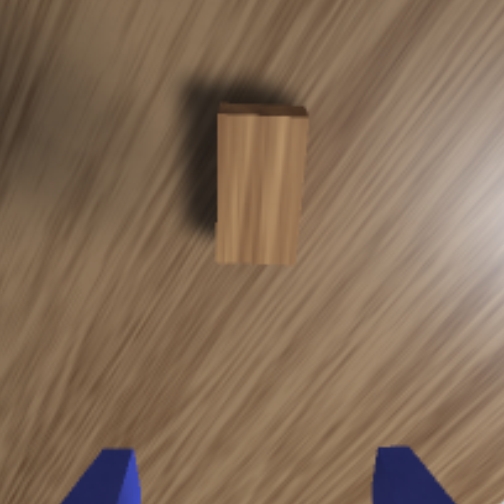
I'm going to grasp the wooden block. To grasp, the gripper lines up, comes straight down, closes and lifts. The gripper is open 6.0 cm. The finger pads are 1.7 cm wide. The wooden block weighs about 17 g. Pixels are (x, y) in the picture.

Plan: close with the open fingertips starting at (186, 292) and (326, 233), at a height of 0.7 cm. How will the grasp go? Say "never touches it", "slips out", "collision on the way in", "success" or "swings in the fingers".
slips out
